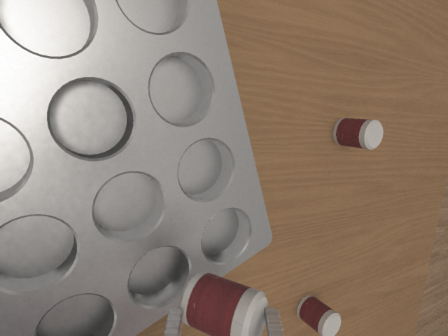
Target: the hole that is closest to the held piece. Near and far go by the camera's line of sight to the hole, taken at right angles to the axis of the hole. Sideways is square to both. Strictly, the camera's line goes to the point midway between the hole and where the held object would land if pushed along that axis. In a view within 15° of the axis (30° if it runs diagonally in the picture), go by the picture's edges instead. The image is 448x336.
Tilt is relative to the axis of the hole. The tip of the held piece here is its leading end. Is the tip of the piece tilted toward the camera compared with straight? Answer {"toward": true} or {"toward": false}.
{"toward": true}
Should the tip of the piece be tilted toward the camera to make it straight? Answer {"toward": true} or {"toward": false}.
{"toward": false}
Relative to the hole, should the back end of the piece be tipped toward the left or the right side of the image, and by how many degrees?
Toward the left side, 23 degrees
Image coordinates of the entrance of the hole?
(161, 277)
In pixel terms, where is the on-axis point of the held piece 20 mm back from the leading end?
(228, 310)
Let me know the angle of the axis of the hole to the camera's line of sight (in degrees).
37
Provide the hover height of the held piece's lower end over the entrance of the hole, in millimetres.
26.1
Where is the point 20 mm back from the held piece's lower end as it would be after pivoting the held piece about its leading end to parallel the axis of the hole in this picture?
(213, 320)
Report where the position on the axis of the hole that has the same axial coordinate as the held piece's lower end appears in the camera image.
(181, 303)
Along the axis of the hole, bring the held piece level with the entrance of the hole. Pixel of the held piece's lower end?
(172, 271)
